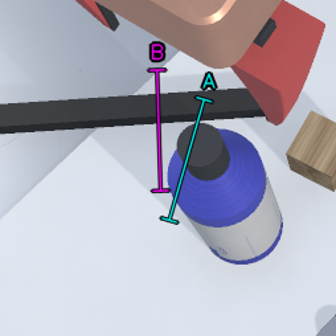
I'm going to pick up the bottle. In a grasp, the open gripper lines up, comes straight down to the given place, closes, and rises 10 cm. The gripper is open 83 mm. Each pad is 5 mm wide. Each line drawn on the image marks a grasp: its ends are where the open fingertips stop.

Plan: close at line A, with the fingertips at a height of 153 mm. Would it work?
No
